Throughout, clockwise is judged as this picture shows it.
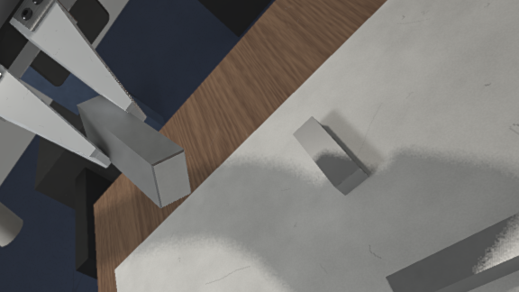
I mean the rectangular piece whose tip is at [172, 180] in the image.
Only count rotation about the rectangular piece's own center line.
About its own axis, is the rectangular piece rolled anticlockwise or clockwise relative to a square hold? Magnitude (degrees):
Clockwise, 32°
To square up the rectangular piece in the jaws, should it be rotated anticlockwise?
Yes
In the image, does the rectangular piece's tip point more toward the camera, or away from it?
Toward
